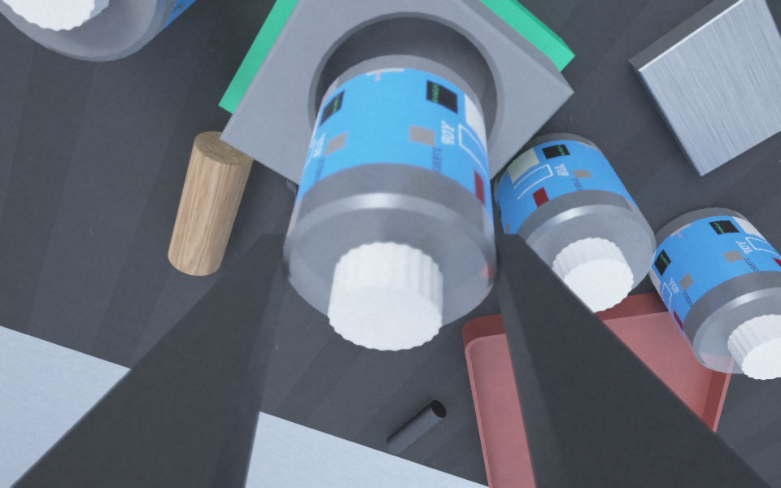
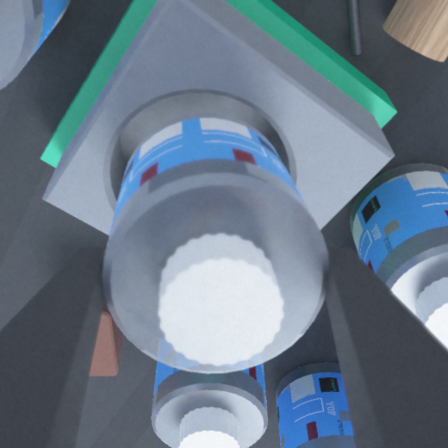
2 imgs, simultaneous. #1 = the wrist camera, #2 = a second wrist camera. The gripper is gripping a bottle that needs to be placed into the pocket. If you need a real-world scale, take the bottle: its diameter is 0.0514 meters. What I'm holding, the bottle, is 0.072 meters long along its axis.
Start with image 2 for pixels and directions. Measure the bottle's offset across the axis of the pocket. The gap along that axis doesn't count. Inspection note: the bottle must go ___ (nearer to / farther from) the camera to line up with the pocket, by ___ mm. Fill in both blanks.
Farther from, 0.9 mm
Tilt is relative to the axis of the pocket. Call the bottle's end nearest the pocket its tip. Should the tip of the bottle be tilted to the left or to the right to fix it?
The tip should be tilted to the right.
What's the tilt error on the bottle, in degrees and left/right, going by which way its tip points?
3° left
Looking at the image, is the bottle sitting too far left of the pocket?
No
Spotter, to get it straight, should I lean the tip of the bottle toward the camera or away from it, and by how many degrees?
Toward the camera, 11°
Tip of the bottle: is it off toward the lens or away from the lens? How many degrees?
Away from the lens, 11°
